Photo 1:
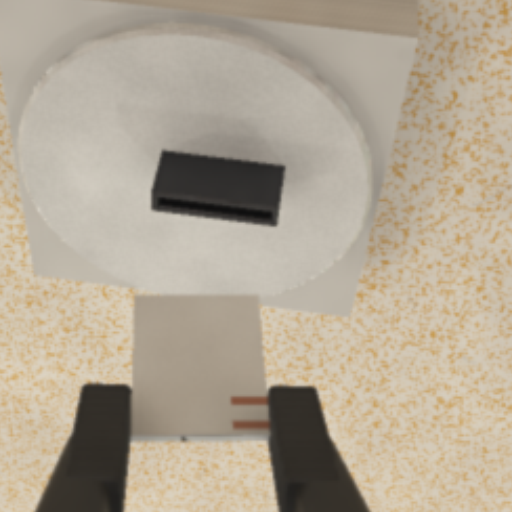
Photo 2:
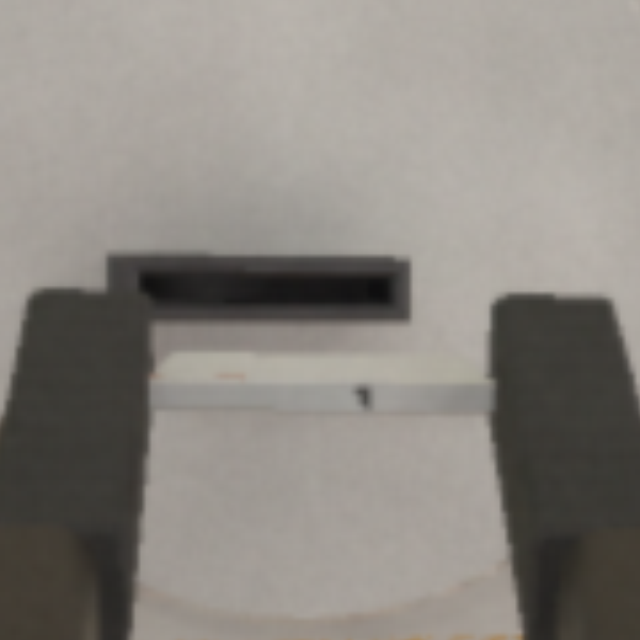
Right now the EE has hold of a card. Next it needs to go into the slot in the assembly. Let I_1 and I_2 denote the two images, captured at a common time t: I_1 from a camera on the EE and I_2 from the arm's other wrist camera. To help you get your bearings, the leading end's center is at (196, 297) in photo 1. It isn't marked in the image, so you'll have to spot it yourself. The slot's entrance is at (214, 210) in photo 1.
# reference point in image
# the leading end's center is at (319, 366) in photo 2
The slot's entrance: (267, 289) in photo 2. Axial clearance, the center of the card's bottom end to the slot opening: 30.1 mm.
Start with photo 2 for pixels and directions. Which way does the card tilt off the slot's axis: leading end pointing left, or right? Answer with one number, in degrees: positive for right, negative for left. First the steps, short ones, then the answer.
Leading end at (319, 366)
30 mm back along its center line: (321, 395)
If it were straight, that would be at (395, 394)
The difference has a component of 72.9 px left
At about 14.06 px/mm, that's 72.9 / 14.06 = 5.2 mm
Its back end leans asin(5.2 / 30) = 10° that way, so its leading end points right
Final answer: 10
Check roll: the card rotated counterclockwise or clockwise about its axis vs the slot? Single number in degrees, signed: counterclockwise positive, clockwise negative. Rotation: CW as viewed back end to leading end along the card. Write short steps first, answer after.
Across its leading end, its midline runs from (173, 365) to (464, 368)
Matched to the slot, that would run from (173, 365) to (464, 368)
So it's rolled about 0°
Final answer: 0
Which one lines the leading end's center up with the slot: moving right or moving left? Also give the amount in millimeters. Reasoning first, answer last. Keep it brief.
Leading end at (319, 366), slot at (267, 289)
Gap along the axis ≈ 30.1 mm
Pushed straight in, it lands at (262, 346)
Its miss has a component of 5.3 px left
Scale that way ≈ 10.38 px/mm
Offset = 5.3 / 10.38 = 0.5 mm
Final answer: 0.5 mm right
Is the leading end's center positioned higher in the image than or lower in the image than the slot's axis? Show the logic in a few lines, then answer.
Leading end at (319, 366), slot at (267, 289)
Gap along the axis ≈ 30.1 mm
Pushed straight in, it lands at (262, 346)
Its miss has a component of 56.7 px down in the image
Scale that way ≈ 10.52 px/mm
Offset = 56.7 / 10.52 = 5.4 mm
Final answer: Lower
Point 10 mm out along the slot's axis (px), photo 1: (208, 242)
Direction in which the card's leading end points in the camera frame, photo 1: [-0.04, -0.78, 0.62]
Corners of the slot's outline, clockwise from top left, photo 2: (139, 275), (393, 277), (393, 303), (139, 302)
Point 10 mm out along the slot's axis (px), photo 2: (285, 293)
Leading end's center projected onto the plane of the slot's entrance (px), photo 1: (217, 192)
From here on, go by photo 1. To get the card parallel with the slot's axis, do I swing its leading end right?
Yes
